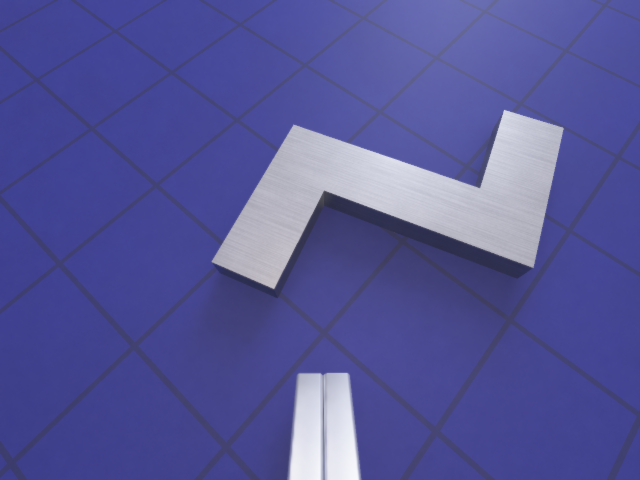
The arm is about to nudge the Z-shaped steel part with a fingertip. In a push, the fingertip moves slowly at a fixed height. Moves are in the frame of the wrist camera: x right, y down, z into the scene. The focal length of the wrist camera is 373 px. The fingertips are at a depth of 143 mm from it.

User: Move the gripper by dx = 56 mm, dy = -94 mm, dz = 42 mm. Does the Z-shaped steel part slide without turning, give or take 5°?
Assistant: No

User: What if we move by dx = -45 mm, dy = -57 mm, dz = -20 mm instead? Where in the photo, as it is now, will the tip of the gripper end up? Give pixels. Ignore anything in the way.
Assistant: (186, 231)
